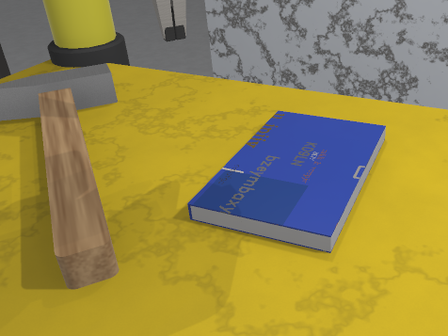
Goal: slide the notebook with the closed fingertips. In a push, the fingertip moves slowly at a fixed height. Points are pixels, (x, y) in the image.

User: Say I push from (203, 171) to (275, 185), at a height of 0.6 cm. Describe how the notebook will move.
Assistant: It slides, and turns counterclockwise by about 20° (seen from above).
